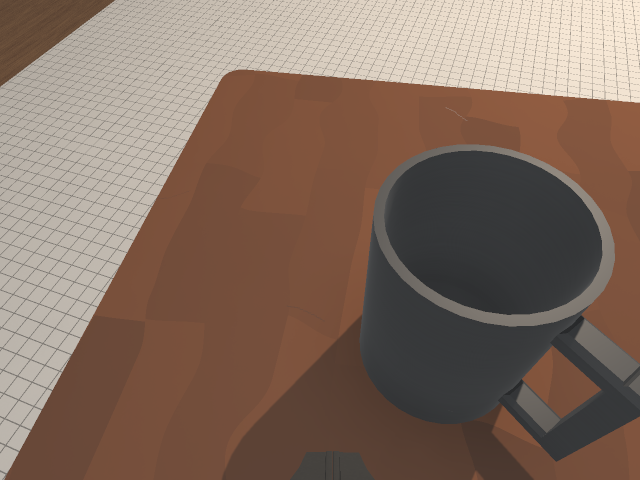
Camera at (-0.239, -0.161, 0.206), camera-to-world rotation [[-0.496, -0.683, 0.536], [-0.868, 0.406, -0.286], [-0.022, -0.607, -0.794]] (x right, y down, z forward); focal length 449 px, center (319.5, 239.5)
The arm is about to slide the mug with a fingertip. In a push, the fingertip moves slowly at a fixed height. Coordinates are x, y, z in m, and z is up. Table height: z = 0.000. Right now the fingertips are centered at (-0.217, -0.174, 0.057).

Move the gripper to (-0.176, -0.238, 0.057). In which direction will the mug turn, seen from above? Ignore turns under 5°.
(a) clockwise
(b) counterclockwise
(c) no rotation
a

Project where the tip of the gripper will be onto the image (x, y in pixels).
(421, 279)

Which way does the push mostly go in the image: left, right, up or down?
up
